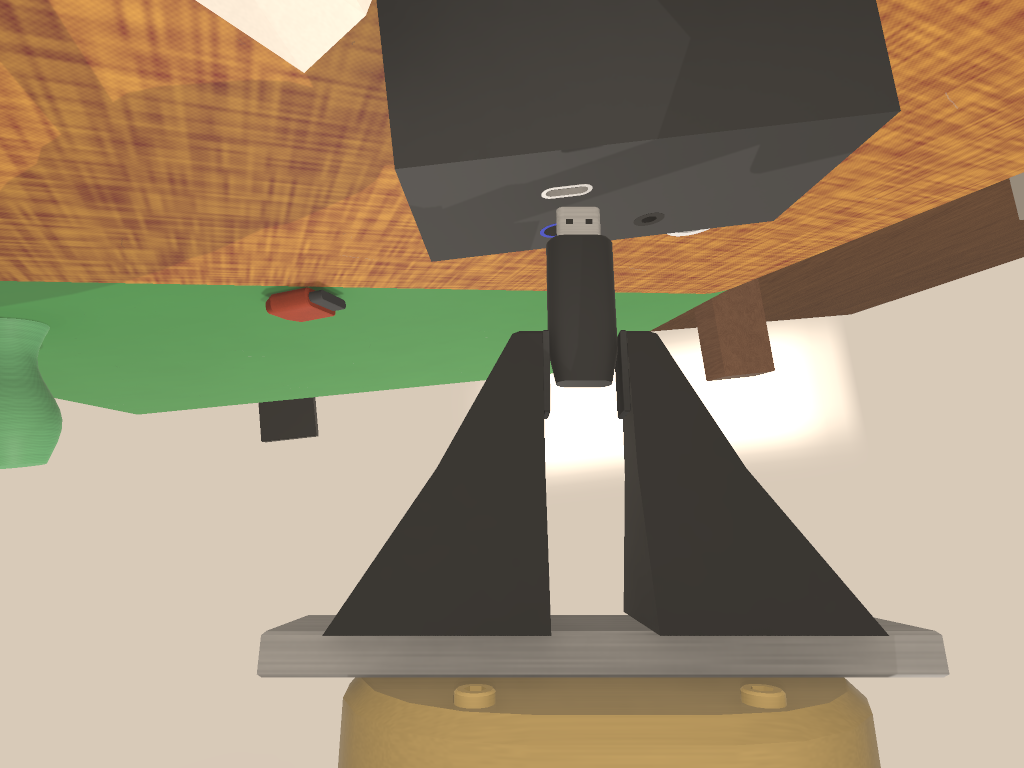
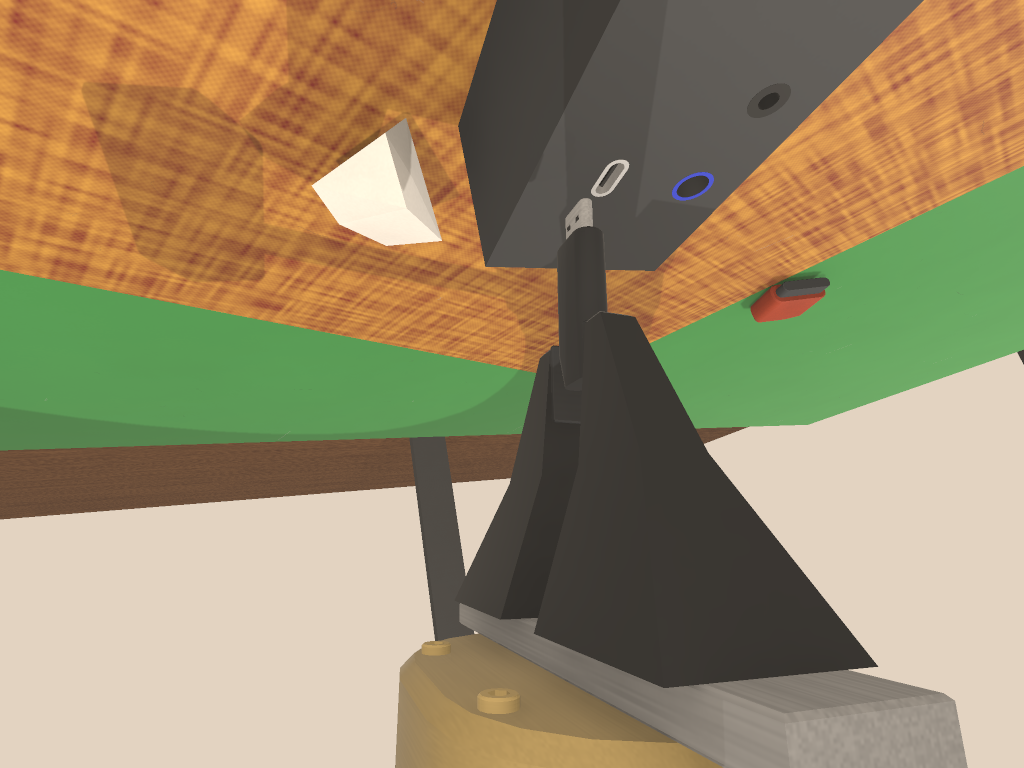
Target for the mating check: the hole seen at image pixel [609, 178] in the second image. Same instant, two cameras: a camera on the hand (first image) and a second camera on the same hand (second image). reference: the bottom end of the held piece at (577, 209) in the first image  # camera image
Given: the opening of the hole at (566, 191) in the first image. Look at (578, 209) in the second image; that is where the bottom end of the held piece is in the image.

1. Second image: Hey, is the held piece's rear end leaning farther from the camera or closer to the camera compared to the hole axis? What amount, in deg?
1° farther

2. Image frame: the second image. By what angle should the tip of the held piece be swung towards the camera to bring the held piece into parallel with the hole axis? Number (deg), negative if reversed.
-1

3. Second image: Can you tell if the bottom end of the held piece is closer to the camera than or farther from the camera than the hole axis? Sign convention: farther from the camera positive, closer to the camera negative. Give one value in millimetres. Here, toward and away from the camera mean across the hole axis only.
-5.5

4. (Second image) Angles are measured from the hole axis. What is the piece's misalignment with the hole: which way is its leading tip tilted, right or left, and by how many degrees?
Right, 11 degrees

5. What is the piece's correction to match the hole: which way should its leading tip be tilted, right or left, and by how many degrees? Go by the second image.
Left, 11 degrees

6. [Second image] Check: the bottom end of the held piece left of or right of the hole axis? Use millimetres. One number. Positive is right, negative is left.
-7.4

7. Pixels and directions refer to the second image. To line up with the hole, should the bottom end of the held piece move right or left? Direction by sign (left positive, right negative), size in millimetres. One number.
-7.4
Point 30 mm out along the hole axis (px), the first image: (587, 330)
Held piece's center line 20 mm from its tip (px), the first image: (581, 306)
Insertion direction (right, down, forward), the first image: [-0.13, -0.98, 0.12]
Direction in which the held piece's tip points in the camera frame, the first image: [0.00, -0.96, 0.27]
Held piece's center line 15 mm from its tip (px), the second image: (580, 281)
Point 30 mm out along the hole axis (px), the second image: (648, 309)
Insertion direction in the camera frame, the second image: [-0.18, -0.93, 0.33]
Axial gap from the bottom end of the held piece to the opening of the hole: 8.2 mm
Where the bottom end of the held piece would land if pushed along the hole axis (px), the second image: (569, 175)
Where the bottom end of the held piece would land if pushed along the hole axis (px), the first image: (571, 169)

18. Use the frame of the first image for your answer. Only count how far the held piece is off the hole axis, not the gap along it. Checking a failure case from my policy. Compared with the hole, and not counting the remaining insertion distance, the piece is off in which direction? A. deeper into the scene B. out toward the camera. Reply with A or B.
B

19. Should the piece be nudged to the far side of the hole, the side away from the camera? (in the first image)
Yes

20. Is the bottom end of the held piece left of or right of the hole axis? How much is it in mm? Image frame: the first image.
1.6 mm right
